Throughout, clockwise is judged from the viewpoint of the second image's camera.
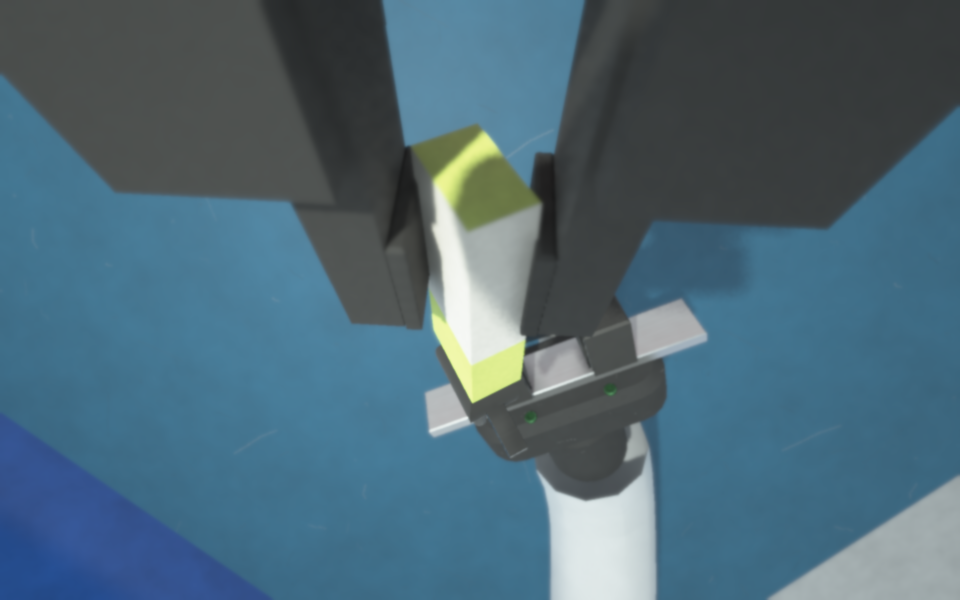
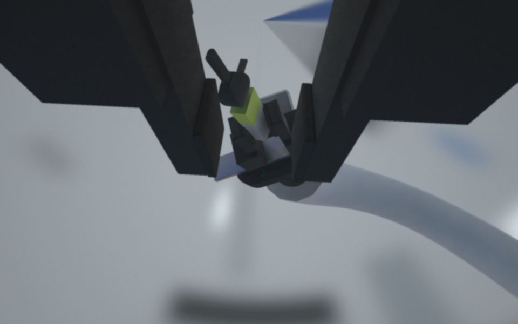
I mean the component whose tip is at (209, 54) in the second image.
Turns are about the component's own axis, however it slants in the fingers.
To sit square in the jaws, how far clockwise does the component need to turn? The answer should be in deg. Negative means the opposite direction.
-31
